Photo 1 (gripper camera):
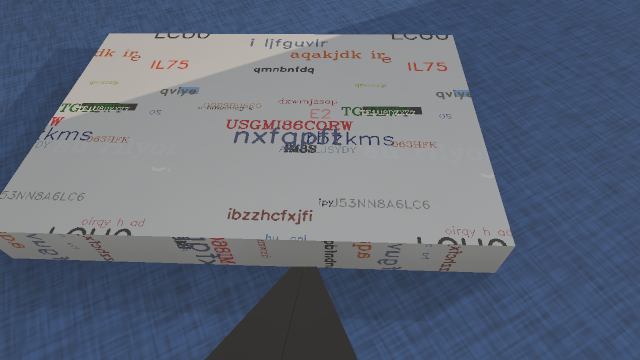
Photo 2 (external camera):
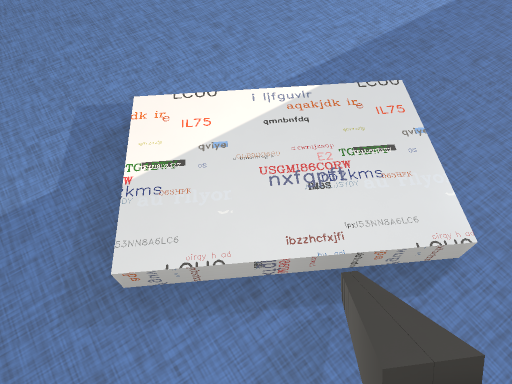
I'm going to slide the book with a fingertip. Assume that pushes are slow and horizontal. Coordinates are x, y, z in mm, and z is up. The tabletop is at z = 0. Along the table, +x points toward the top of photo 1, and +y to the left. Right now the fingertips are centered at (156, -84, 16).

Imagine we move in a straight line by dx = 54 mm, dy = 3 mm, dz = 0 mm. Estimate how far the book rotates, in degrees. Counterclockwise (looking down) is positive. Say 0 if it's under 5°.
7

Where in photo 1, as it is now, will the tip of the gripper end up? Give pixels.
(302, 177)

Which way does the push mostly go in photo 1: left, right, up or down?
up

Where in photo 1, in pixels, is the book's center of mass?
(265, 130)

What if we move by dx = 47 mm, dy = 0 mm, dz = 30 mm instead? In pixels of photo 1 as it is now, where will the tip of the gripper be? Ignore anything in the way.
(303, 144)
